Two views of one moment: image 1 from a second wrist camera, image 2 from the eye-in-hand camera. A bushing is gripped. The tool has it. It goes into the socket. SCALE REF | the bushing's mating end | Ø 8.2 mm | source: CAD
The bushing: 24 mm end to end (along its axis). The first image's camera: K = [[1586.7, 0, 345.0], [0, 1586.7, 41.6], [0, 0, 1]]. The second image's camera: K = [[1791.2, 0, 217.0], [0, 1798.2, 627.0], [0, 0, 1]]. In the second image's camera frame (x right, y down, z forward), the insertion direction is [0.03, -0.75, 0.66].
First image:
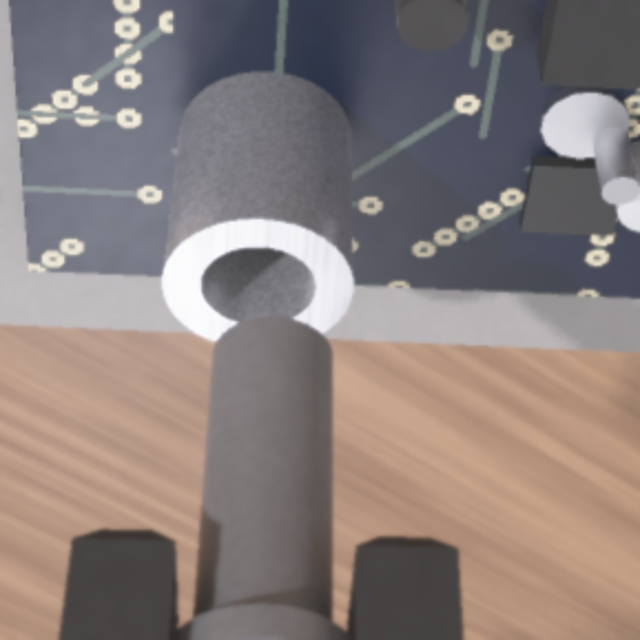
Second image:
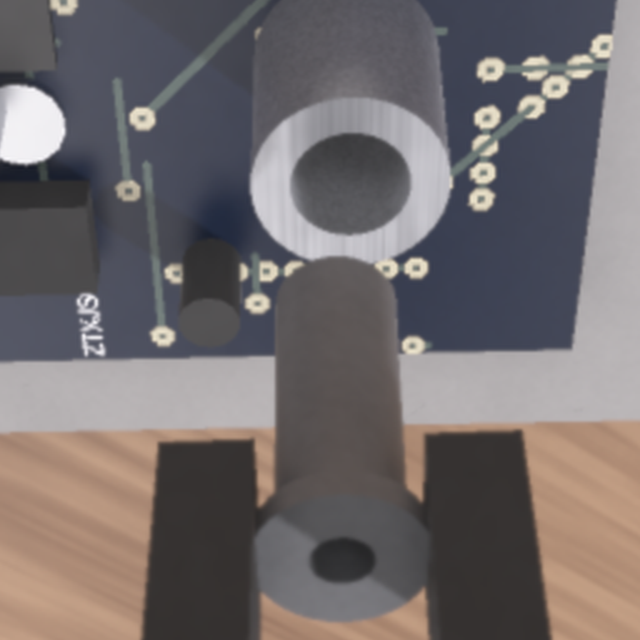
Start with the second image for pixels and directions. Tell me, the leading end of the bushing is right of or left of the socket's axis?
Left
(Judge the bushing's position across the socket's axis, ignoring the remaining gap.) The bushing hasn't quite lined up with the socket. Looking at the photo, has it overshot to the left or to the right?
It has overshot to the left.
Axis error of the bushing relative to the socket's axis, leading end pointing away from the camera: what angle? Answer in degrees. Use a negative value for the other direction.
0
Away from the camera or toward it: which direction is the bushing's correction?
Toward the camera.
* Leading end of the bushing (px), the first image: (272, 356)
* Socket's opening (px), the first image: (258, 286)
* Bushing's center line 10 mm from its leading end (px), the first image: (268, 480)
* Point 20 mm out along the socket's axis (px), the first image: (246, 521)
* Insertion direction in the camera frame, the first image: [-0.01, -0.63, 0.78]
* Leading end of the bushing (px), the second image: (335, 304)
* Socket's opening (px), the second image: (350, 185)
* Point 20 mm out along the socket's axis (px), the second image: (357, 373)
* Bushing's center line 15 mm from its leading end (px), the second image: (339, 456)
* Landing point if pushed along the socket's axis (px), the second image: (333, 223)
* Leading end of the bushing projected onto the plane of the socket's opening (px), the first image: (276, 257)
